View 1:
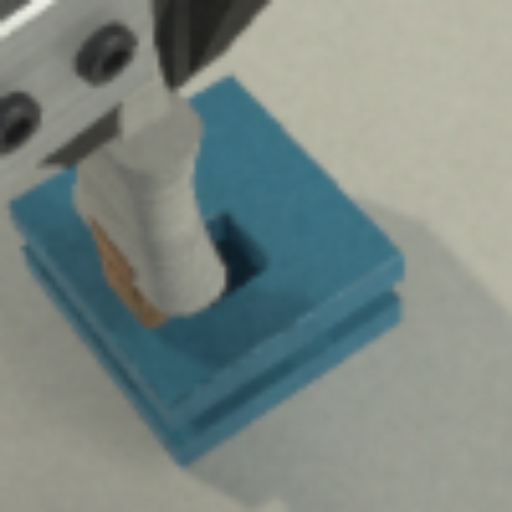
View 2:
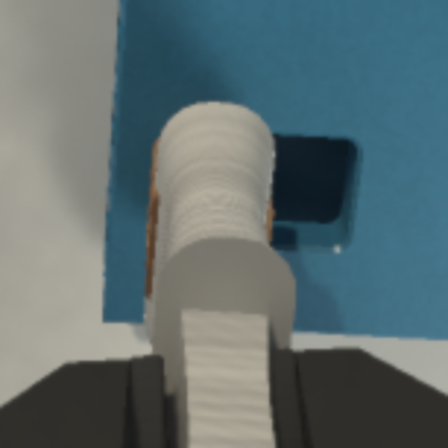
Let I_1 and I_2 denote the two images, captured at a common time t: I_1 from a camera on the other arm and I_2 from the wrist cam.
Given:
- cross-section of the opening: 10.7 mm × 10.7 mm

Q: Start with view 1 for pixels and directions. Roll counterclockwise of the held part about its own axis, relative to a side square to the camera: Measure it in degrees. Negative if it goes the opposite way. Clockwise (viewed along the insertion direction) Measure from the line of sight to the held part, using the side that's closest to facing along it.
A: 22

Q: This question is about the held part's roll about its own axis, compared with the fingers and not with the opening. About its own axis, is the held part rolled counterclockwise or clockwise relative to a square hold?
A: clockwise

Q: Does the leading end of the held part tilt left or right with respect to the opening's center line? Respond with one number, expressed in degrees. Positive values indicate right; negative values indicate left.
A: 1

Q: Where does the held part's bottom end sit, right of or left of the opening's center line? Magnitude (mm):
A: left, 7.4 mm

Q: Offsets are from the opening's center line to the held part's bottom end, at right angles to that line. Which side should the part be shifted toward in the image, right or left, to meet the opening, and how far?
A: Right, 7.4 mm

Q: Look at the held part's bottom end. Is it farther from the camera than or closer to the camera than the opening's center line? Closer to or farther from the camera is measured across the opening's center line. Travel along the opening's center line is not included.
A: closer

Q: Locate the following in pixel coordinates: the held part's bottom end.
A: (159, 284)

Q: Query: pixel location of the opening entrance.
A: (214, 257)

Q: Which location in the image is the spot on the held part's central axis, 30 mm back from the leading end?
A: (126, 140)

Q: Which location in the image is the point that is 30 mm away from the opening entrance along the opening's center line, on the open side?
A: (194, 108)

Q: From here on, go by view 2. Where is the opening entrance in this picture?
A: (294, 192)

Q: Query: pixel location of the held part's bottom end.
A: (205, 190)

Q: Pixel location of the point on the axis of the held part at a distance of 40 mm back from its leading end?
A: (216, 399)

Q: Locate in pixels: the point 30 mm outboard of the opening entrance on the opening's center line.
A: (327, 338)

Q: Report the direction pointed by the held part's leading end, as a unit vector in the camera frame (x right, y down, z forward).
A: [-0.01, -0.45, 0.89]

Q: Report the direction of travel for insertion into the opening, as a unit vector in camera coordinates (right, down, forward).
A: [-0.03, -0.45, 0.89]

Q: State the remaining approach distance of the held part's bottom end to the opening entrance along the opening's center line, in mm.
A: 1.1 mm

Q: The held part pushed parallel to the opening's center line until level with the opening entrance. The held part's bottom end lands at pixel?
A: (204, 186)

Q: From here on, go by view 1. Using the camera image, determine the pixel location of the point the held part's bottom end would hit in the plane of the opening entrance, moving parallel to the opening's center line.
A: (160, 289)

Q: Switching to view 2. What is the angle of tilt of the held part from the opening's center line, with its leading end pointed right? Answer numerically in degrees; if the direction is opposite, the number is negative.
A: 1

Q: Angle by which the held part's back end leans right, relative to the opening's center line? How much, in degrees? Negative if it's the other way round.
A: -1
